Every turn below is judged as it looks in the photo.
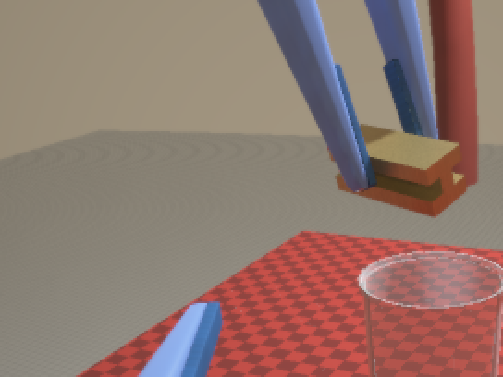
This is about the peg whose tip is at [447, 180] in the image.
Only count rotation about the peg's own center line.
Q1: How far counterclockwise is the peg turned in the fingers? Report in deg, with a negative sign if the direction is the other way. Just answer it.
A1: 18
